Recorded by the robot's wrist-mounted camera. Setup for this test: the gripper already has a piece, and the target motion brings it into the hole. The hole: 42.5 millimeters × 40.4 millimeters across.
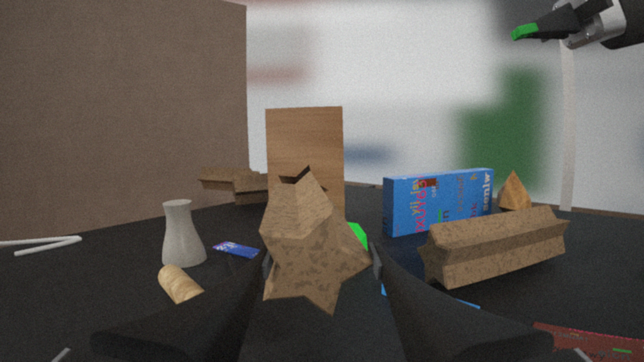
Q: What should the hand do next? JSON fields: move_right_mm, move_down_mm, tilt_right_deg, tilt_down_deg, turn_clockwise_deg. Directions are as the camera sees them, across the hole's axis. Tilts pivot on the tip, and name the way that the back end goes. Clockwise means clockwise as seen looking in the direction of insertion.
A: {"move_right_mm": -1.4, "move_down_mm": -0.7, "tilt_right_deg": -6, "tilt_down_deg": 2, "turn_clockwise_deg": -2}
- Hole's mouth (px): [301, 191]
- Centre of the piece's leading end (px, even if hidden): [300, 200]
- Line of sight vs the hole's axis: 11 degrees
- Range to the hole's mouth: 26.3 cm
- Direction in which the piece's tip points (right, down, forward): [-0.10, -0.13, 0.99]
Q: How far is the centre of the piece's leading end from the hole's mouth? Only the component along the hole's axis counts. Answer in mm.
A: Unclear from nearly end-on: probably 27 to 54 mm. A look from the side would settle it.
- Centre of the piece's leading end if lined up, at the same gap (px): [298, 199]
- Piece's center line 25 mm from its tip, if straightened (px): [298, 208]
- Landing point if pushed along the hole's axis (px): [303, 191]
